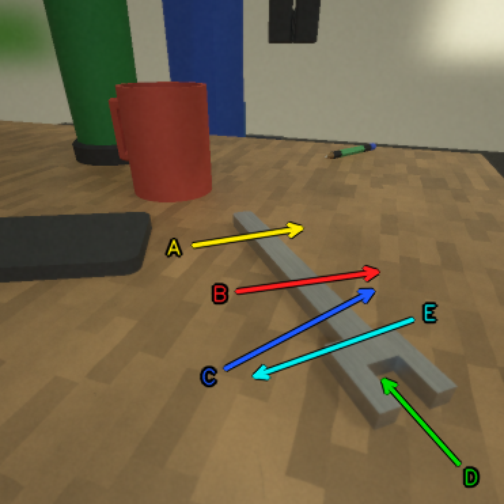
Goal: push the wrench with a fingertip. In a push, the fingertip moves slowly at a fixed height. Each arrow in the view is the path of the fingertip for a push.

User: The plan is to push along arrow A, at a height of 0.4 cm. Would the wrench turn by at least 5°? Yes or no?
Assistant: Yes
